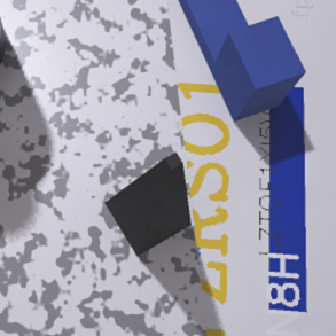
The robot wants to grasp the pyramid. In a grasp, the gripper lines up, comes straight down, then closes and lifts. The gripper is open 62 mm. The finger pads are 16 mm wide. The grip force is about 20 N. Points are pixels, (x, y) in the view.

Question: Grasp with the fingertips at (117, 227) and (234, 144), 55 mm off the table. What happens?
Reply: It's held firmly, and lifts cleanly.
